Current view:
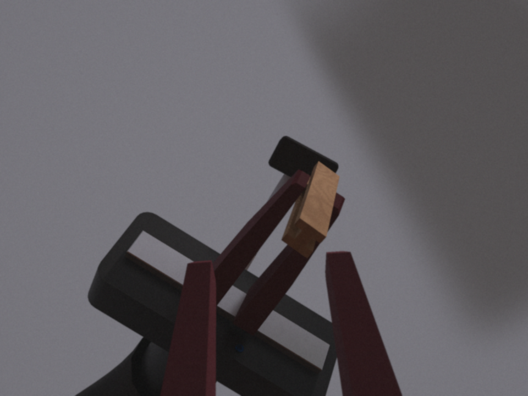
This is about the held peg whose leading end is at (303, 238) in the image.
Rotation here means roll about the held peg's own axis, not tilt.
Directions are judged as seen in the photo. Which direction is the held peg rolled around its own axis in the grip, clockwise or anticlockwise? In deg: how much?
4° clockwise

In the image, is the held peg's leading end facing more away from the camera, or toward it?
Toward
